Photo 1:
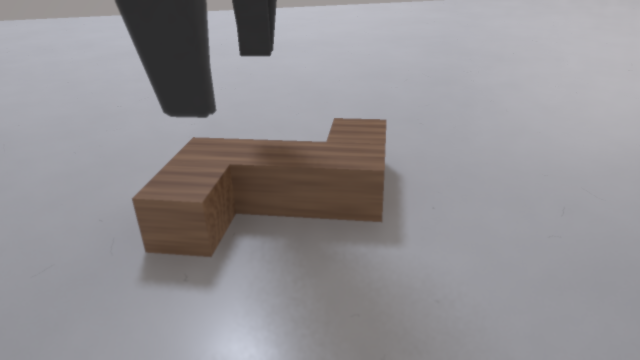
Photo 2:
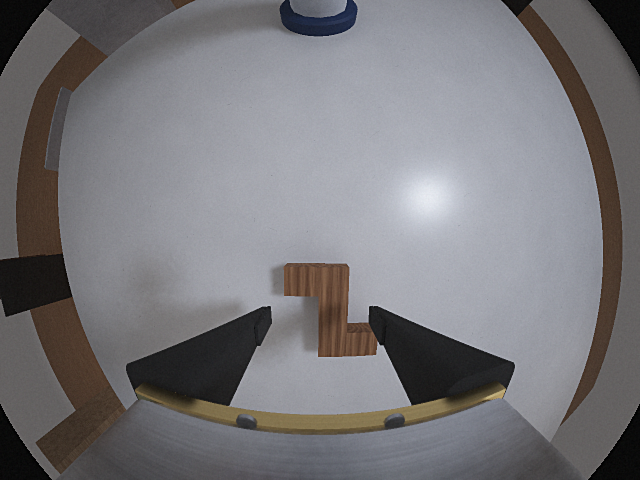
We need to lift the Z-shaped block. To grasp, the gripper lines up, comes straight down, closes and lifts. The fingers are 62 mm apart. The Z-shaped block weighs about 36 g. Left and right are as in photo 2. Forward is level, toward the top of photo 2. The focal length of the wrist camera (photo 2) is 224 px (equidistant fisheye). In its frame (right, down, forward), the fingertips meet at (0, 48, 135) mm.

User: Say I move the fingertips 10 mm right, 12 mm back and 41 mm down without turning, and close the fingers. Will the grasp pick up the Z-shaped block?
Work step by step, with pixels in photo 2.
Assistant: Open fingertips: (294, 311) and (369, 309)
Their height above the table: 10 mm
Way in: clear.
The fingers overlap it by 11 mm from their tips.
Width at the pads: 22 mm
Once gripped, the pads press on it head-on.
Weight: about 36 g
Center of mass: (332, 311), 0 mm horizontally from the middle of where it's gripped
The pads can hold that.
Answer: Yes

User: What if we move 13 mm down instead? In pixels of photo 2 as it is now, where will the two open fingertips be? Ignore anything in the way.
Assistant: (275, 308) and (364, 307)

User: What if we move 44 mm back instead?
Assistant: (276, 370) and (364, 369)
